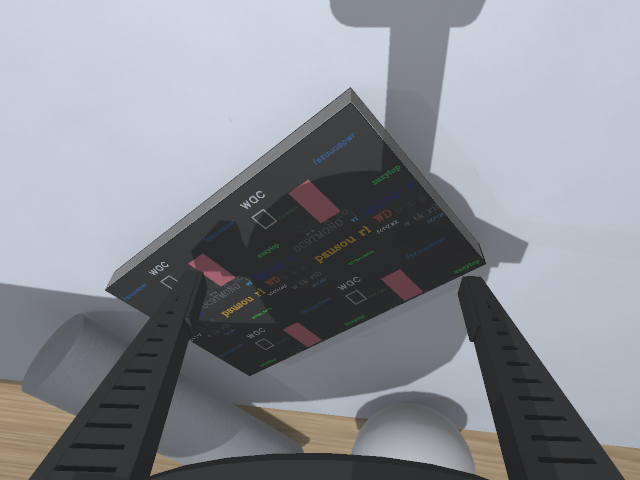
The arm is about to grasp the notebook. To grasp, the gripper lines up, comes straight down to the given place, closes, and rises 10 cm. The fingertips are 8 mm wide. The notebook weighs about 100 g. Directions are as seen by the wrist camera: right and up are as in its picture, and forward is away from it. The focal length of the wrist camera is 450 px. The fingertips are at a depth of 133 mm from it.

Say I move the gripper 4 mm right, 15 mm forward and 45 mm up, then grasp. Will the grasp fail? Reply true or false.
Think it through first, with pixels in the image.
Open fingertips: [229, 139] and [457, 141]
Their height above the table: 3 mm
Way in: clear.
The fingers overlap it by 8 mm from their tips.
They meet a corner or a slope.
That's too steep for friction to hold.
Answer: true
